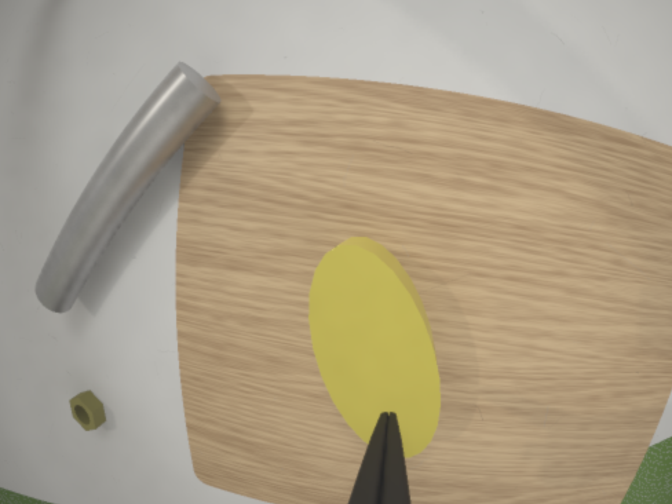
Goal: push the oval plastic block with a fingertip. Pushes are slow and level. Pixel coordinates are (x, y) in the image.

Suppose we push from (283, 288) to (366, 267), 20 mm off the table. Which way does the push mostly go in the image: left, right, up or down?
right

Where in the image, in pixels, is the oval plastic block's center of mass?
(379, 350)

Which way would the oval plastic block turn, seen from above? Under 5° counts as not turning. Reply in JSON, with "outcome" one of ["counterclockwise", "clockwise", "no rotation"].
{"outcome": "clockwise"}
